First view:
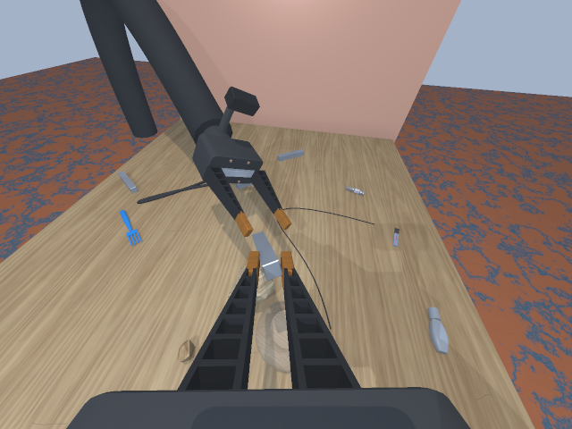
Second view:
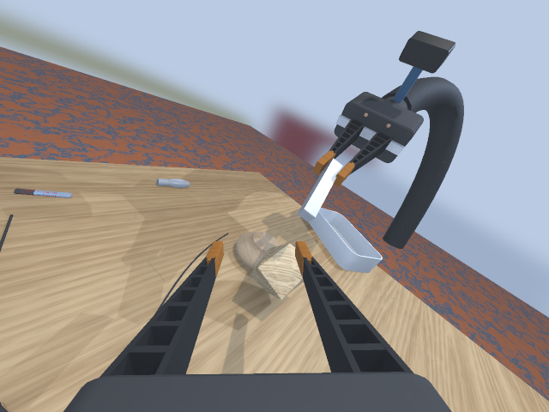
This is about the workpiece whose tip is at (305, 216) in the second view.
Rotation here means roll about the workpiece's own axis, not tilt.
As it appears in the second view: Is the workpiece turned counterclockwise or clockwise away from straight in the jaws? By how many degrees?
18 deg clockwise
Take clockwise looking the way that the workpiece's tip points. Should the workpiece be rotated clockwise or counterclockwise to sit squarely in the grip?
Clockwise
